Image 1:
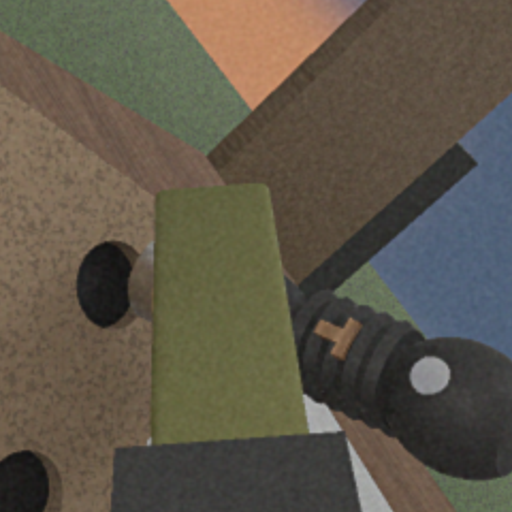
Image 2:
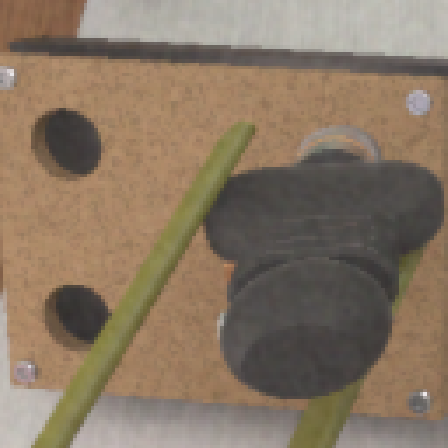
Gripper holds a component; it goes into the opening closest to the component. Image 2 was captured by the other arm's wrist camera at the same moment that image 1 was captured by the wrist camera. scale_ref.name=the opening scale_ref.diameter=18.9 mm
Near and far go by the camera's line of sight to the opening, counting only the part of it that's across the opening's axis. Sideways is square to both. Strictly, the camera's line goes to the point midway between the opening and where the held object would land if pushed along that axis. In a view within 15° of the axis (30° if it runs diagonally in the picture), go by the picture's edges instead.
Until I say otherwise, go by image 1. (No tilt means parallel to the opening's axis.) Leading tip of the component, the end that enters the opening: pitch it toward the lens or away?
Away

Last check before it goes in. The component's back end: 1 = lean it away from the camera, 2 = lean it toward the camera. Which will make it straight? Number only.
2

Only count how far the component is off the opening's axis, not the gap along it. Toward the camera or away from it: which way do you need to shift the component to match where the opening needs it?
Toward

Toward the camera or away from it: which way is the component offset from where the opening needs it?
Away

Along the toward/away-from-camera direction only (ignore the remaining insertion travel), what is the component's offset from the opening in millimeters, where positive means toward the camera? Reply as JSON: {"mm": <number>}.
{"mm": -3}

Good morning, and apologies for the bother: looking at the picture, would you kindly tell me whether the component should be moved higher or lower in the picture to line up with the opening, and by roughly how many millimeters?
Lower, by 2 mm

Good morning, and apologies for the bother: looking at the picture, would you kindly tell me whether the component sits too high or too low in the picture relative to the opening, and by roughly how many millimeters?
Too high, by 2 mm

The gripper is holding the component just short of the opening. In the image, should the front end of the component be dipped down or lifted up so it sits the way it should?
down

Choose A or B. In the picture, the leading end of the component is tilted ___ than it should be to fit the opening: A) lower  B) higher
B

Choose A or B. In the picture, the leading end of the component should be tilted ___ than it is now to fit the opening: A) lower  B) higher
A
